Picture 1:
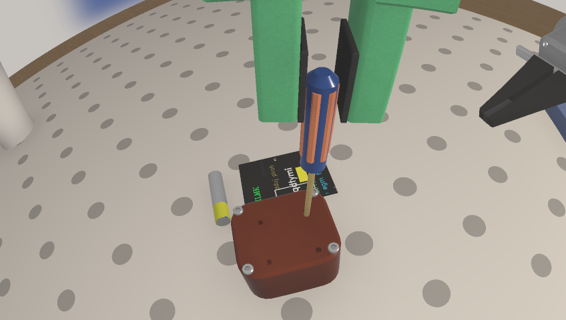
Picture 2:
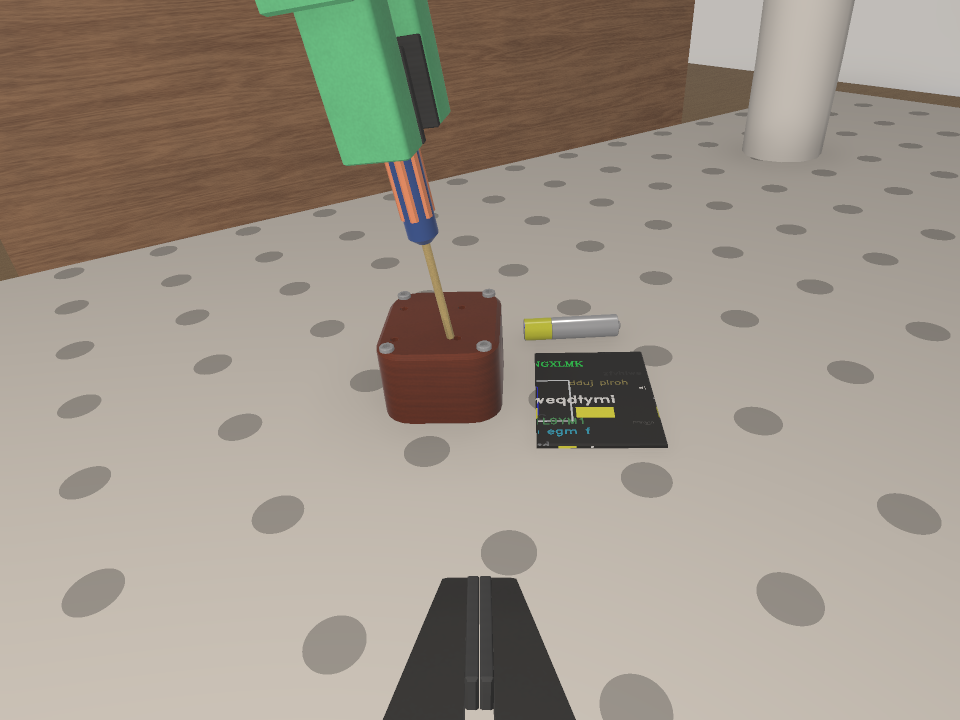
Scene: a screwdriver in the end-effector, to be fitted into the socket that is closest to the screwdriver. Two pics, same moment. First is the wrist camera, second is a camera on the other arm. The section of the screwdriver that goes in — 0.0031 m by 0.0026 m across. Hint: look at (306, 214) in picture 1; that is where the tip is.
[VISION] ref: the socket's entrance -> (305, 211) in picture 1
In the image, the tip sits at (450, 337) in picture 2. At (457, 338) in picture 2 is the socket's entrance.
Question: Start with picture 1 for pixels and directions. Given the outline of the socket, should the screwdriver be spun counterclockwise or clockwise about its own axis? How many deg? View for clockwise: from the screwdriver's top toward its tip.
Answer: Hard to tell from this view: somewhere between 7° clockwise and 34° counterclockwise. A closer look or another angle would help.
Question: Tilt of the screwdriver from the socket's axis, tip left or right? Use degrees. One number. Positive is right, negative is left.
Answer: -6
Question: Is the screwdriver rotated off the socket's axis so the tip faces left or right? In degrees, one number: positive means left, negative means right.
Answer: +6
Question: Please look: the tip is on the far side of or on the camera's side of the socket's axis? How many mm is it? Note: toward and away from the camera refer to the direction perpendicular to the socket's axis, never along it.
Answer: 2 mm to the camera's side
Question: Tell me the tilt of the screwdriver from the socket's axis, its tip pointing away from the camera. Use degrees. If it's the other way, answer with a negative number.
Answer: +6
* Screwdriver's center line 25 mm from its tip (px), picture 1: (309, 189)
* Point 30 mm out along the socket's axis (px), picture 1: (301, 174)
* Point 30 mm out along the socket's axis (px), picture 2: (450, 267)
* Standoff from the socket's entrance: 0 mm
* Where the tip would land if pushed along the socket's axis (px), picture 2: (450, 338)
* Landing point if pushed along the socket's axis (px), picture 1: (306, 215)
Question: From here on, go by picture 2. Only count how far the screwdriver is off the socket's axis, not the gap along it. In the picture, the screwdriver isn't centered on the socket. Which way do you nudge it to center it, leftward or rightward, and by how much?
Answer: Rightward, 2 mm
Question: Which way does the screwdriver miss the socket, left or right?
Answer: left
